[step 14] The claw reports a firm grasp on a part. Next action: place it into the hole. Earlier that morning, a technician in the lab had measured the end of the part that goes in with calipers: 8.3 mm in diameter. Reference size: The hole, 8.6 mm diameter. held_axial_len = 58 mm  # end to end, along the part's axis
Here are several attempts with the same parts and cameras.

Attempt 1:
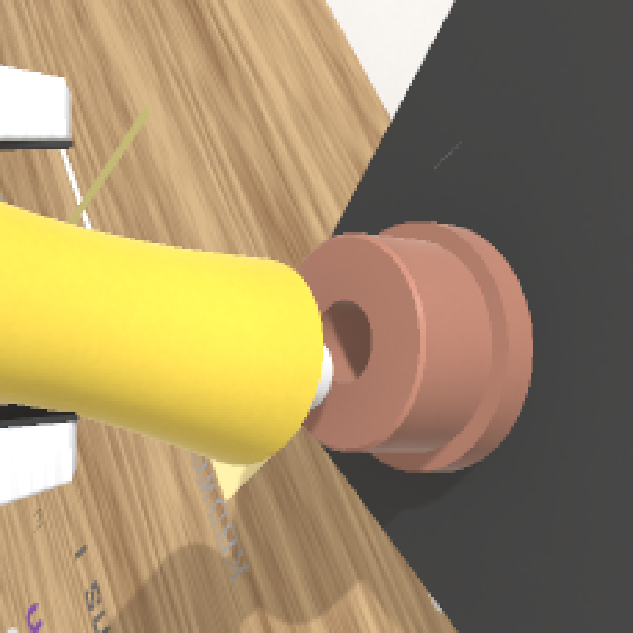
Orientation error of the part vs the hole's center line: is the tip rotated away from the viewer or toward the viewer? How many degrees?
5° away

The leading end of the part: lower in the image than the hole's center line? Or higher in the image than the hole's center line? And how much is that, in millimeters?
3.5 mm lower

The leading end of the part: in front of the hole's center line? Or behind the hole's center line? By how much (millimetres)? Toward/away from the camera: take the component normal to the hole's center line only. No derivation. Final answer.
3.3 mm behind

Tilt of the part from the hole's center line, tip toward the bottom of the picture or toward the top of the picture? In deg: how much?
8° down

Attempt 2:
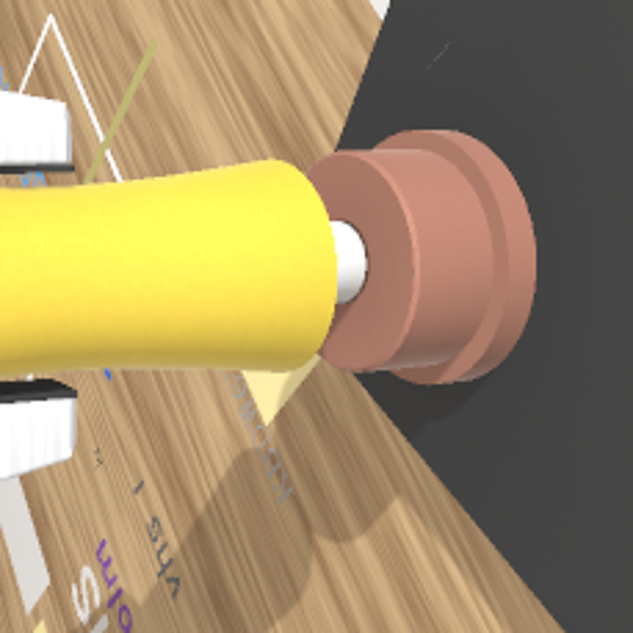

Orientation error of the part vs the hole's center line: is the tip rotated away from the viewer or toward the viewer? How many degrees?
0°

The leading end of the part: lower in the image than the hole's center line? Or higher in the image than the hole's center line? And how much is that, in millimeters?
0.0 mm

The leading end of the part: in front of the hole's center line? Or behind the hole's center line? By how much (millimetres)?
0.0 mm

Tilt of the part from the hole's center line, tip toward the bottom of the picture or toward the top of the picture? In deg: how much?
0°

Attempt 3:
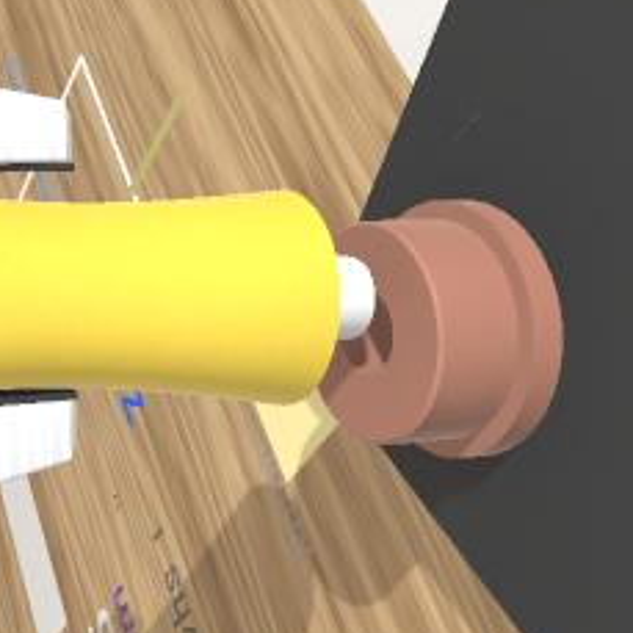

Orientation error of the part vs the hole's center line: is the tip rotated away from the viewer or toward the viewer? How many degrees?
2° toward

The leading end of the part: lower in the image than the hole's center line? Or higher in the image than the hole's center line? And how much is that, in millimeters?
3.5 mm higher

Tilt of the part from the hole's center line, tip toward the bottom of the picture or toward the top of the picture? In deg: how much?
2° down

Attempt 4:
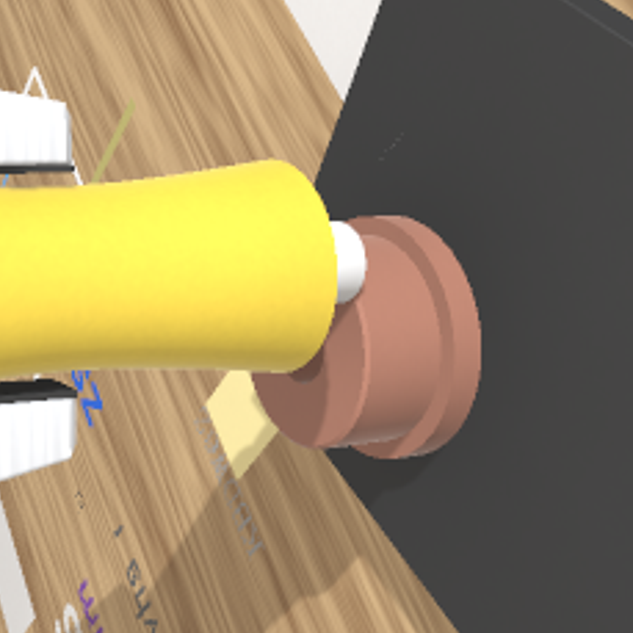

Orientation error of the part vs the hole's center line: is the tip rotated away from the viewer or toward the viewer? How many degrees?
0°

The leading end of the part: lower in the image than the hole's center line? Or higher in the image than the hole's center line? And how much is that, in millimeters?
8.1 mm higher

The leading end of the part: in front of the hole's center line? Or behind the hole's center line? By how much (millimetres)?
8.7 mm in front

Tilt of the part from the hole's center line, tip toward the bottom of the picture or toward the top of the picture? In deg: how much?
0°

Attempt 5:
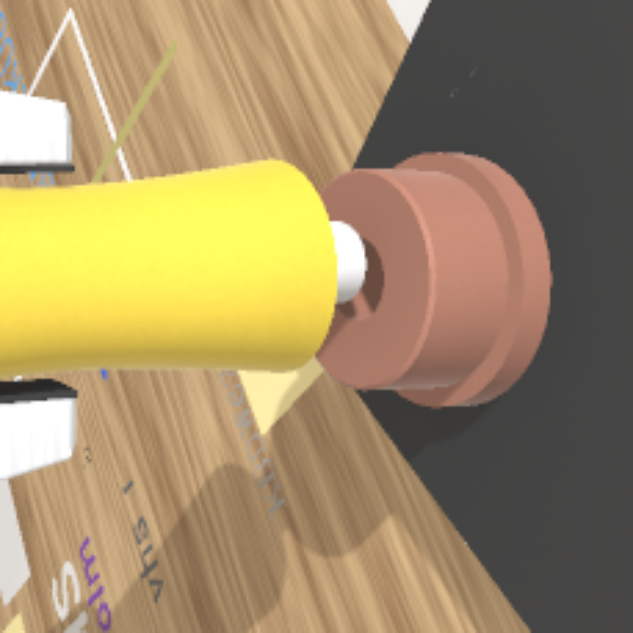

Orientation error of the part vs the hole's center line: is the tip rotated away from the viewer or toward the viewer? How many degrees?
1° toward

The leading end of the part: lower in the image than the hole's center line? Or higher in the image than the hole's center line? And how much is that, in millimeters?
1.7 mm higher

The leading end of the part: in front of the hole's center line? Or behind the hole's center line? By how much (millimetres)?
0.4 mm behind

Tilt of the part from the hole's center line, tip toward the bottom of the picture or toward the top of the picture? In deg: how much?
3° up

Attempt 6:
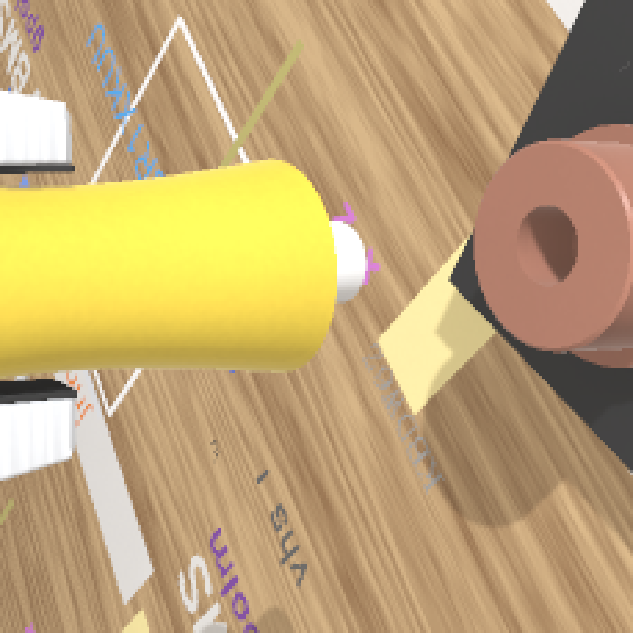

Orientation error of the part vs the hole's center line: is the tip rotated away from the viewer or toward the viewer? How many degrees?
0°

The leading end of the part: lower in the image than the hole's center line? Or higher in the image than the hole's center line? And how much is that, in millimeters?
1.7 mm lower

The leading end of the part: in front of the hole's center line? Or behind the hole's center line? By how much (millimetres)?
4.4 mm behind

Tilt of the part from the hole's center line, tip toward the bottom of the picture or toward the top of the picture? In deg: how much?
3° up

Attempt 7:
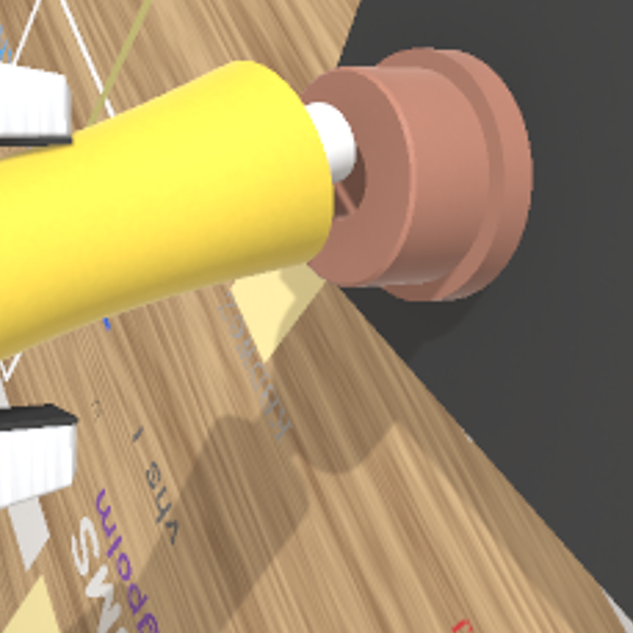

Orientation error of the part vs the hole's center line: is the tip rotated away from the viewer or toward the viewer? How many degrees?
0°

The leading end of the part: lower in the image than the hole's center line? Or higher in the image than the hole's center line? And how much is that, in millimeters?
3.7 mm higher

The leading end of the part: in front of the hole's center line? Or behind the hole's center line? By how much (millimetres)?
0.7 mm in front

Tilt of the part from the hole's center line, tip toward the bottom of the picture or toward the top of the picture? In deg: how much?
15° up

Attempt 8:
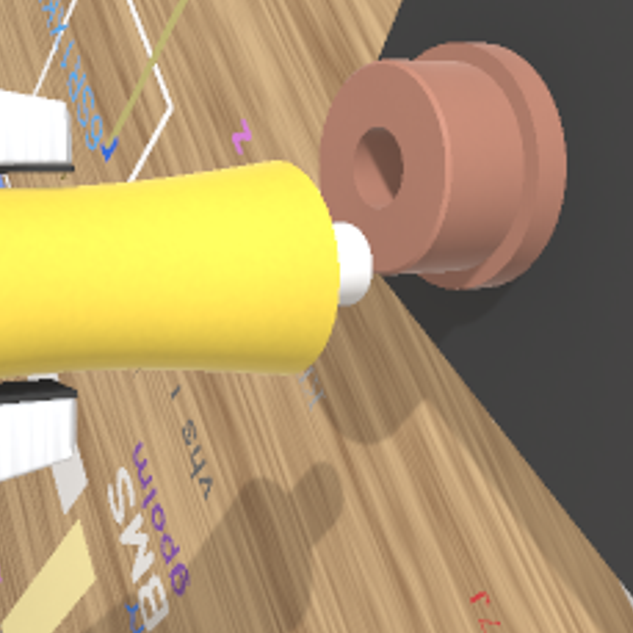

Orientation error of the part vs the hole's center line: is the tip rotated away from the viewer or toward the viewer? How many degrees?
0°

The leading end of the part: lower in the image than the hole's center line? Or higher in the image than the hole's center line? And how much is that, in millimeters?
9.8 mm lower

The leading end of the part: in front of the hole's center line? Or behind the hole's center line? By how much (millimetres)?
3.3 mm in front

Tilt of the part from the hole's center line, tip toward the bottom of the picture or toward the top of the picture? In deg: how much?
0°
